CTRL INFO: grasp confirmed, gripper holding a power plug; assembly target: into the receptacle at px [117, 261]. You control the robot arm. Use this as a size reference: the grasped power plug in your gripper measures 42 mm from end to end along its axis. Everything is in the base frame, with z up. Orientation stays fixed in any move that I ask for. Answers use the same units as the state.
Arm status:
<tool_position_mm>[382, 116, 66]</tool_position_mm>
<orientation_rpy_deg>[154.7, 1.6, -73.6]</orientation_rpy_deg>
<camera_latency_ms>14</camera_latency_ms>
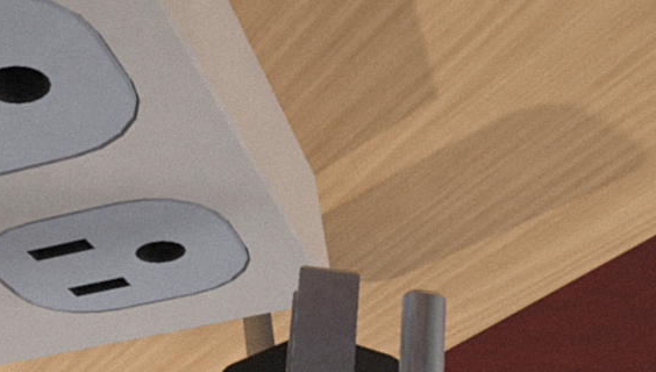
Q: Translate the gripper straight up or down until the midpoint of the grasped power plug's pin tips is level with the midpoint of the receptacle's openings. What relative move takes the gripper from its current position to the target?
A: [0, 0, -12]
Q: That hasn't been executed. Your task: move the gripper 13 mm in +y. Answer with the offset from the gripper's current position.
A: [0, 13, 0]
